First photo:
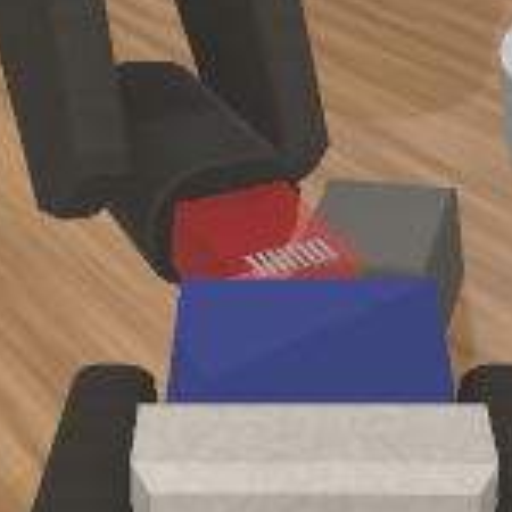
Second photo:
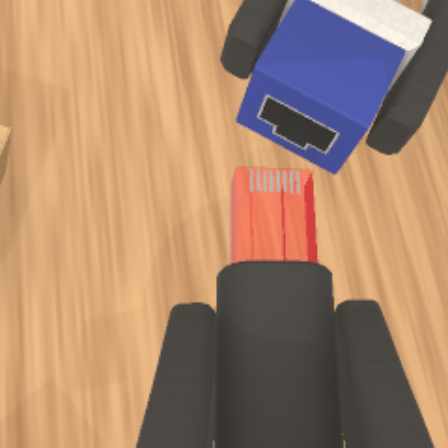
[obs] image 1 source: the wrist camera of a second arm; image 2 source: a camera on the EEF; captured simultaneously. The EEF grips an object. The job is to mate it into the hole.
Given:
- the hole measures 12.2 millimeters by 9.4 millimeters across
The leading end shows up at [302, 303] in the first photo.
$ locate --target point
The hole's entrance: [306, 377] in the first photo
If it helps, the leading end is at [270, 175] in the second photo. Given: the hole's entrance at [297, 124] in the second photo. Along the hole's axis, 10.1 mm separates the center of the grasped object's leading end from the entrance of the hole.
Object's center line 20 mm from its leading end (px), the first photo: [206, 198]
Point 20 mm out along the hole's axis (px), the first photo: [302, 242]
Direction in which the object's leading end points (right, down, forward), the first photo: [0.46, 0.31, -0.83]
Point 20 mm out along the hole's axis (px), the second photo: [240, 229]
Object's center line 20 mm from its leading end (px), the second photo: [274, 308]
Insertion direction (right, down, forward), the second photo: [0.44, -0.74, 0.51]
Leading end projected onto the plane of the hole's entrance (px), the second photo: [298, 125]
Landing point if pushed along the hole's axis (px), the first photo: [304, 377]
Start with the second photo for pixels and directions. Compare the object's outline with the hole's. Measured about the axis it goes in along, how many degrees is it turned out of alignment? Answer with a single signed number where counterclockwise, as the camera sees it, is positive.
+2 degrees
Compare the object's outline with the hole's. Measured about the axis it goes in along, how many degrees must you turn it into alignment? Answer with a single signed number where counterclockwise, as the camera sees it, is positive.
-2 degrees
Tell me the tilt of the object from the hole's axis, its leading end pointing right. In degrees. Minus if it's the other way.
-28
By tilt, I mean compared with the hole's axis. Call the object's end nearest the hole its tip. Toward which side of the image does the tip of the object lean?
Left
